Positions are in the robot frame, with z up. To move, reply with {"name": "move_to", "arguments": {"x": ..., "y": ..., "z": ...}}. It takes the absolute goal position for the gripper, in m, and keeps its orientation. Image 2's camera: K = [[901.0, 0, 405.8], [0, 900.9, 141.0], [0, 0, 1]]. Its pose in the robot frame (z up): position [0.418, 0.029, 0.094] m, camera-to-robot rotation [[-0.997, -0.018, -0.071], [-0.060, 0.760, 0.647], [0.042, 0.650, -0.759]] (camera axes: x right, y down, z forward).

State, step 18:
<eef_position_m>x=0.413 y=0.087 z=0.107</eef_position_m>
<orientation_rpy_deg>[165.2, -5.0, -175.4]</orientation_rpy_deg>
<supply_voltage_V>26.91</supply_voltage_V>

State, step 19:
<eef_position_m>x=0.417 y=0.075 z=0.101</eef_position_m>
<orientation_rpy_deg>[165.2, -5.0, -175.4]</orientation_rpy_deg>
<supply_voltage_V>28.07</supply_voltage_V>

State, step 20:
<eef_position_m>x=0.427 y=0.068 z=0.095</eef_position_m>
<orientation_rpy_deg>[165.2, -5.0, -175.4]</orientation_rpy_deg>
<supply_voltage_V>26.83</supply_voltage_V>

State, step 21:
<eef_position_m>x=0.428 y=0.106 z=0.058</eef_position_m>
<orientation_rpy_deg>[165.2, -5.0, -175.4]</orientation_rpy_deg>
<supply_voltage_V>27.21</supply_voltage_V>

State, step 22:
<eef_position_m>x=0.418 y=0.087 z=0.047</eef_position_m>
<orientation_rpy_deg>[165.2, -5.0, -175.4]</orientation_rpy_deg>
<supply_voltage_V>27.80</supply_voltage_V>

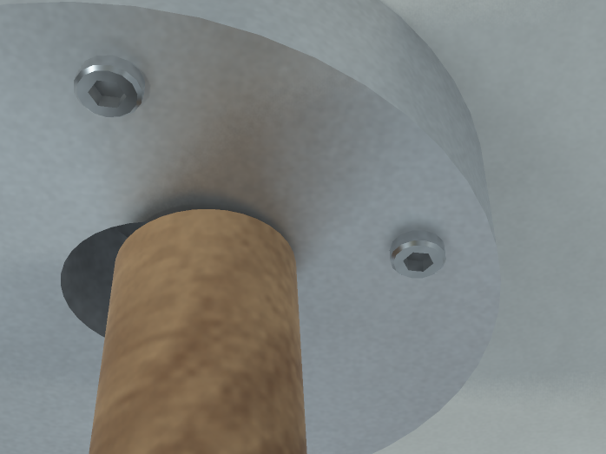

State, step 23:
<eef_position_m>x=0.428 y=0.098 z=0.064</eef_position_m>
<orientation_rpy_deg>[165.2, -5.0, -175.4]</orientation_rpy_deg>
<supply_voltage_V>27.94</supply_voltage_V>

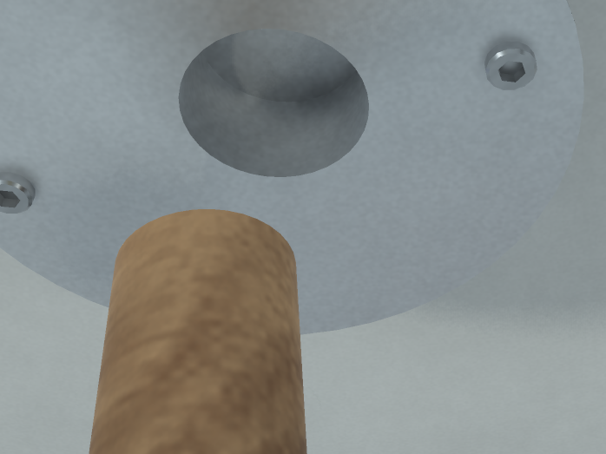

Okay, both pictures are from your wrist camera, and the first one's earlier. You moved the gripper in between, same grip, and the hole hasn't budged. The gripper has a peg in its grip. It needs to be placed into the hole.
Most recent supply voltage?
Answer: 27.94 V

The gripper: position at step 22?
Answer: x=0.418 y=0.087 z=0.047

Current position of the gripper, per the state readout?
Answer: x=0.428 y=0.098 z=0.064

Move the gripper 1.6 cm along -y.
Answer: {"name": "move_to", "arguments": {"x": 0.428, "y": 0.082, "z": 0.064}}
